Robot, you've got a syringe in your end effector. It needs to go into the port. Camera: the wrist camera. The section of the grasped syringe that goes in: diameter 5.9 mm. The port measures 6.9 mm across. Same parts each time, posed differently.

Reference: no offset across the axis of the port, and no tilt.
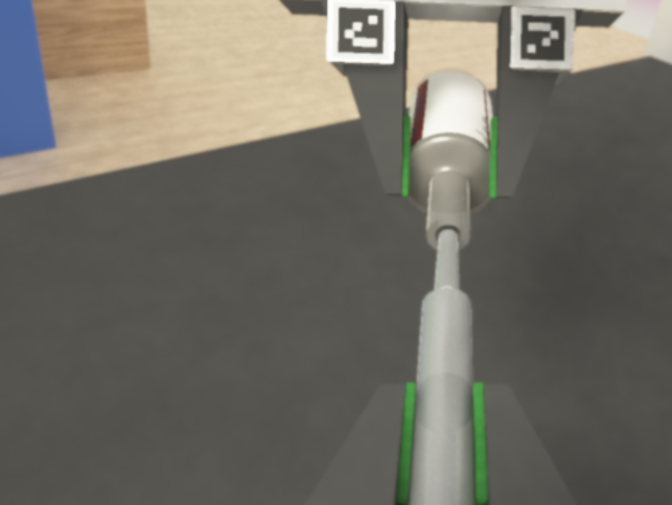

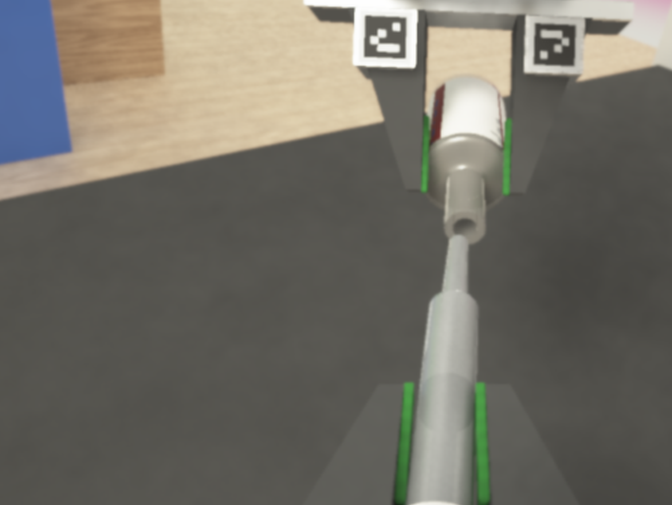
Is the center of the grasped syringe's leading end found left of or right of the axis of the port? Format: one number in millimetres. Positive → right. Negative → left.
-2
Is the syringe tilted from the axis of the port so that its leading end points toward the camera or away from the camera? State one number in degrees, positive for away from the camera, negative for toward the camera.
1
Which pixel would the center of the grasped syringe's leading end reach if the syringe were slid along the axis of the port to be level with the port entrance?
(459, 219)
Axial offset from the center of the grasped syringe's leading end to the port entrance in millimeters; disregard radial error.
10 mm

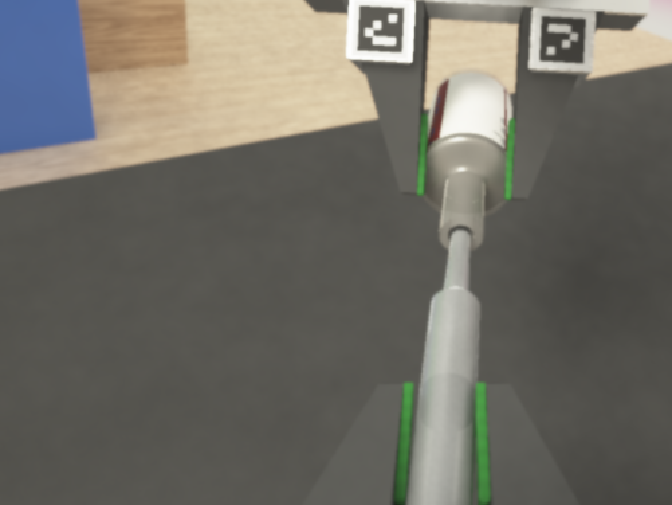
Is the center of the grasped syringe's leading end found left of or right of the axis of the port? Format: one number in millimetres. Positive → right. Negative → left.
0
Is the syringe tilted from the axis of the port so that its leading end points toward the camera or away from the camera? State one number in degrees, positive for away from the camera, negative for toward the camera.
0
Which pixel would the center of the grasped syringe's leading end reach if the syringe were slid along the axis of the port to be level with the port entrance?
(460, 237)
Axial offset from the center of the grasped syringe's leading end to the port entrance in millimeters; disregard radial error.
0 mm

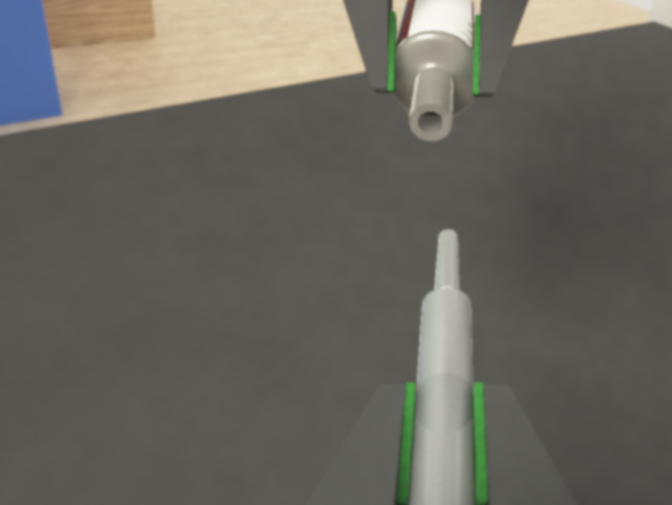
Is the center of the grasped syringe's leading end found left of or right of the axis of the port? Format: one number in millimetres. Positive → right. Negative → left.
7
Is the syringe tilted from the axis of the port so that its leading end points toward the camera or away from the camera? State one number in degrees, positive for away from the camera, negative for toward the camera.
2
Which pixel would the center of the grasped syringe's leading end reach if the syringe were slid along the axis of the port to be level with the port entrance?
(450, 185)
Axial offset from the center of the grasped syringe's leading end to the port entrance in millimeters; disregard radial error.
23 mm

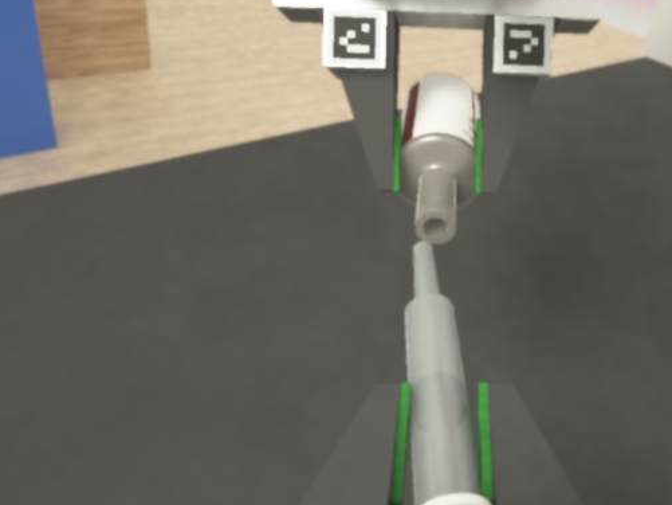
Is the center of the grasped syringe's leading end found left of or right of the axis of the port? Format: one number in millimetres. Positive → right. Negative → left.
-3
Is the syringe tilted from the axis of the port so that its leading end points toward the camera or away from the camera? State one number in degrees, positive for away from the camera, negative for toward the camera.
5
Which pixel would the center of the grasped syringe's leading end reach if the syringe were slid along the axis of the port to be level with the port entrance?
(424, 220)
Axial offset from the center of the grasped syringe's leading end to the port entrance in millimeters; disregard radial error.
12 mm
